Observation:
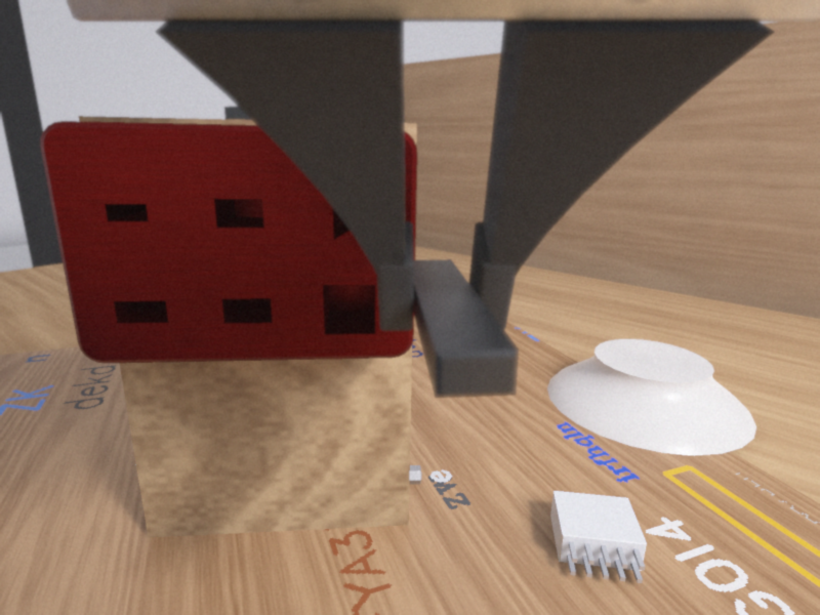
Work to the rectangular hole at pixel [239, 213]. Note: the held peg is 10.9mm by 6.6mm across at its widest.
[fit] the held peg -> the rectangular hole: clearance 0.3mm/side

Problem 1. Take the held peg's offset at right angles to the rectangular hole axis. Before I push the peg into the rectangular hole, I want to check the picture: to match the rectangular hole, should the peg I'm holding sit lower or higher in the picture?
higher

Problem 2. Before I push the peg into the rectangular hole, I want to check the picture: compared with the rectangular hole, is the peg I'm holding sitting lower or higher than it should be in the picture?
lower

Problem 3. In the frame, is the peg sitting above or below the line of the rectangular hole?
Below

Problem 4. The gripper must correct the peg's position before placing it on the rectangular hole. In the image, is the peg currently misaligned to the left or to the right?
To the right

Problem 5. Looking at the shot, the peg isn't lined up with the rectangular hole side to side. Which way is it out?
Right
